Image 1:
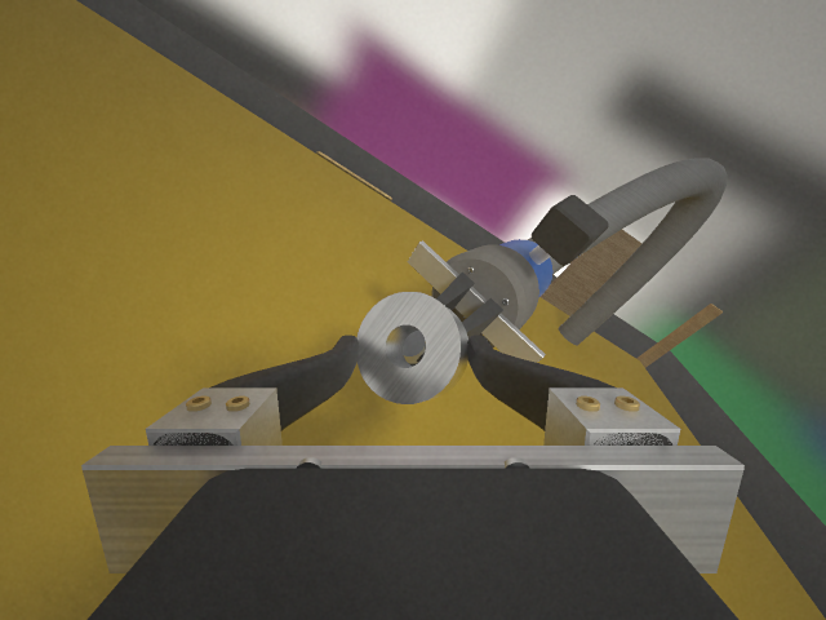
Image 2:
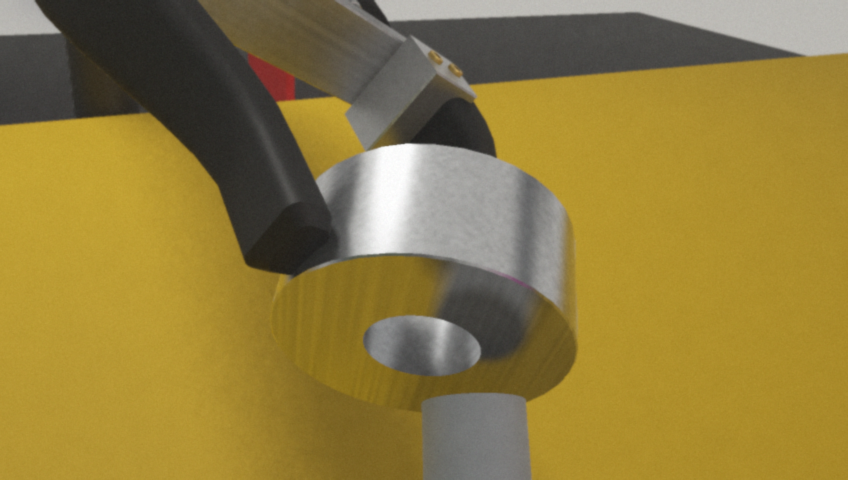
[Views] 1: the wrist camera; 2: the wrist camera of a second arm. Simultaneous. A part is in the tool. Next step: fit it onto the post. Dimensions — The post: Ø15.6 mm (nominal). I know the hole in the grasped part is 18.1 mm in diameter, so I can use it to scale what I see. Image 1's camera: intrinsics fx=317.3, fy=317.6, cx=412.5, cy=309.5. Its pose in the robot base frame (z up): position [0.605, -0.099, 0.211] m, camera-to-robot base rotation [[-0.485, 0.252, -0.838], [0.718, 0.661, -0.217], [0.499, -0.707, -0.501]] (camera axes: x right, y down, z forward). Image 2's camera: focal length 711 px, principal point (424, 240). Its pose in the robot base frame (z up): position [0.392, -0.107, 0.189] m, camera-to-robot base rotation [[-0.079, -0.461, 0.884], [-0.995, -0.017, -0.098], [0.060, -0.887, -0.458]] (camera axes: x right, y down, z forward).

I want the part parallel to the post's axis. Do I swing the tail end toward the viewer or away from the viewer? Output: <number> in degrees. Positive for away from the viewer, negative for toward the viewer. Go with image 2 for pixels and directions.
-16
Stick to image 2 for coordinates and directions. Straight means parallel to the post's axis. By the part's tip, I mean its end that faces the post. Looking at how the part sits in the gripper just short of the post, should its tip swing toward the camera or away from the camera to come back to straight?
Its tip should swing 16° away from the camera.
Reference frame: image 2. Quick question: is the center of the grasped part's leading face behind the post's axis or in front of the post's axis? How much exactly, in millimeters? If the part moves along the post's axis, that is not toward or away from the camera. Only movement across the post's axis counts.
in front, 1.1 mm
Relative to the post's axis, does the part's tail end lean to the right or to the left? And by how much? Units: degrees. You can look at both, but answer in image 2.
right, 7°
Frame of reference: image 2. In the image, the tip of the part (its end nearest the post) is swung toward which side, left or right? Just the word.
left
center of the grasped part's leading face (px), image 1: (420, 349)
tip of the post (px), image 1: (409, 341)
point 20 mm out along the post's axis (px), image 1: (407, 333)
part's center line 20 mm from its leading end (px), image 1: (405, 346)
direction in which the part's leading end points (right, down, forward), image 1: [0.34, 0.17, 0.93]
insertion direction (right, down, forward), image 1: [0.05, 0.26, 0.96]
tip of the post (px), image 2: (473, 402)
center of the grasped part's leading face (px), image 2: (421, 347)
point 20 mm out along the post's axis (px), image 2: (467, 276)
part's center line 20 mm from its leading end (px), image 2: (434, 245)
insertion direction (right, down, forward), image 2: [0.02, 0.93, -0.38]
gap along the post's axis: 8.3 mm
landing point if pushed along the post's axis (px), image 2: (422, 402)
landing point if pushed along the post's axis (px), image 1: (420, 351)
